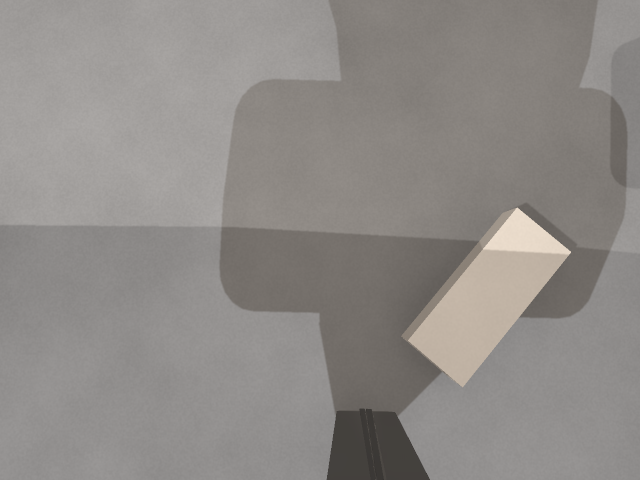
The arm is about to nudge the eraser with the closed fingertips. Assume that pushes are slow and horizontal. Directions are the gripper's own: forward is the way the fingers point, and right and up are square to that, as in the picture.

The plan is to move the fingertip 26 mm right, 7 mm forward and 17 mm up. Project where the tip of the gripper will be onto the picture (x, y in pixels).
[455, 360]

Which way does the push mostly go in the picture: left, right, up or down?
right

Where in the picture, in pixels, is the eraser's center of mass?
[483, 295]

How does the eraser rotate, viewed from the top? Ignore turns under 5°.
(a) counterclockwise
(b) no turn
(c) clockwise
a

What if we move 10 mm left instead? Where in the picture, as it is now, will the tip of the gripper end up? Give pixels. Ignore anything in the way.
[330, 421]

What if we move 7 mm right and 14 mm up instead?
[393, 379]

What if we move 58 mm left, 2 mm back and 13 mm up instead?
[157, 381]
